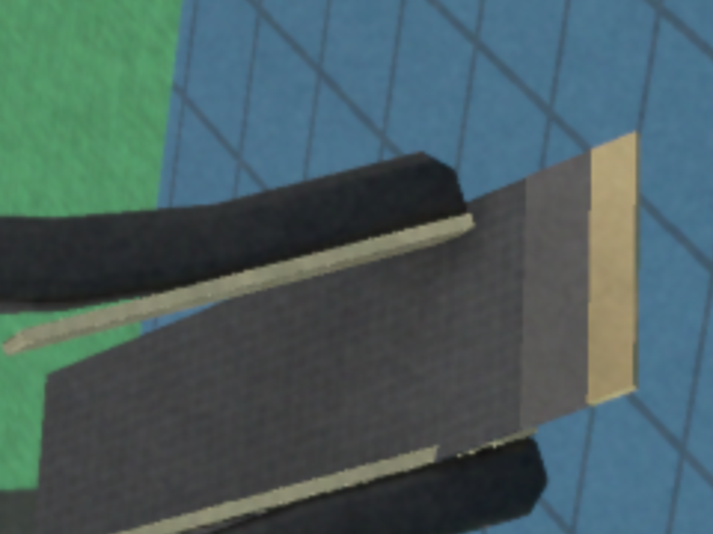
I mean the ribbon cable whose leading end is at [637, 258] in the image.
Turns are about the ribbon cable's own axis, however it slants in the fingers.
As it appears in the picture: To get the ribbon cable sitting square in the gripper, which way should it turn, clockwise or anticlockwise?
anticlockwise
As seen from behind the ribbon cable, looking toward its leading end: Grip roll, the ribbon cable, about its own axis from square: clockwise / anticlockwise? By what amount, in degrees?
anticlockwise, 30.4 degrees
